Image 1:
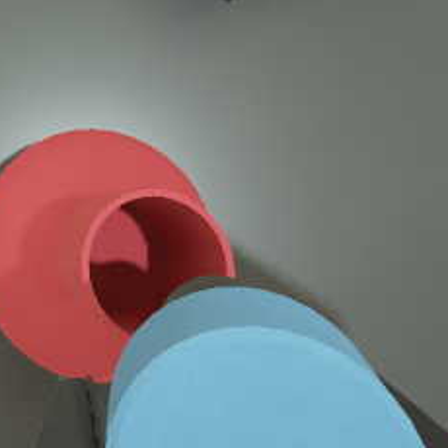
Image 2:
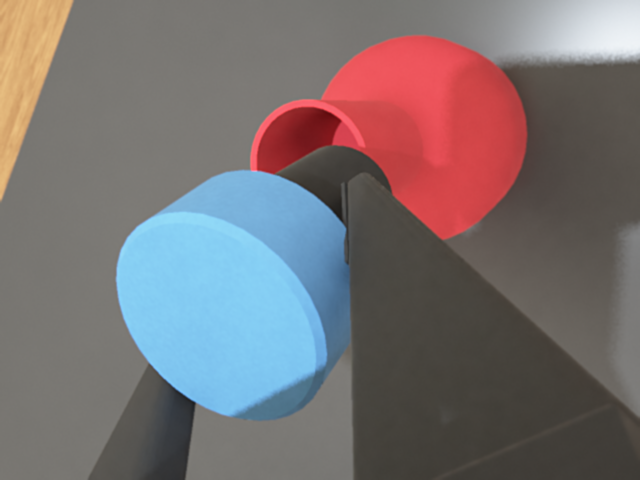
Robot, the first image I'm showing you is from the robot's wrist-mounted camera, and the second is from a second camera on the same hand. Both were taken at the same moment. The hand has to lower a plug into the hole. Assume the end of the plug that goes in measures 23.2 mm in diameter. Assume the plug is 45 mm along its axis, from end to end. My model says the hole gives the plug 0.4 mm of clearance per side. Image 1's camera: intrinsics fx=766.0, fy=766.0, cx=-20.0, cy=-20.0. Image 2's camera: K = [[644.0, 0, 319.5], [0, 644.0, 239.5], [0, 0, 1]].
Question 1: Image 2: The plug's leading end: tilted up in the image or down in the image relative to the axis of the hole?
up

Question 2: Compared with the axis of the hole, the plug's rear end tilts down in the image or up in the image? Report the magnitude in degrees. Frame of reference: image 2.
down, 13.9°

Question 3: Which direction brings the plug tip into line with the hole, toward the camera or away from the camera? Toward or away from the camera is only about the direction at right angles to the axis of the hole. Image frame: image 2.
away

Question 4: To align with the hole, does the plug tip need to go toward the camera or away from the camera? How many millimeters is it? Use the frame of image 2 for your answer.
away, 10 mm

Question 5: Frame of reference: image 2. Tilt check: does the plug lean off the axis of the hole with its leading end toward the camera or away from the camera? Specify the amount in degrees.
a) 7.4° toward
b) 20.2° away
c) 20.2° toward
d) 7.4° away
a
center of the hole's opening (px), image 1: (157, 267)
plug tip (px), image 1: (220, 340)
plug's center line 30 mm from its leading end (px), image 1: (246, 429)
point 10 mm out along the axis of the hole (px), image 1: (170, 271)
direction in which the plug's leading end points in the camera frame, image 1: [0.20, 0.10, 0.97]
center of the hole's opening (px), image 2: (307, 165)
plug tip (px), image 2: (343, 195)
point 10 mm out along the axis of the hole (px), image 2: (286, 170)
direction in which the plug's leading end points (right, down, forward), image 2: [0.42, -0.44, 0.79]
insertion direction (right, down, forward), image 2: [0.39, -0.19, 0.90]
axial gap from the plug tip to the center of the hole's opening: 10 mm
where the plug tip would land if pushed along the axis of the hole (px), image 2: (360, 189)
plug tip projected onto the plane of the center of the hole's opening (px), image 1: (203, 331)

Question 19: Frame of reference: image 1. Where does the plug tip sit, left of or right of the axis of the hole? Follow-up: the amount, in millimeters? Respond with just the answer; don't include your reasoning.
right, 7 mm

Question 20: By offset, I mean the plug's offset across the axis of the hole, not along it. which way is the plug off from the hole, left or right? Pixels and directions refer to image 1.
right
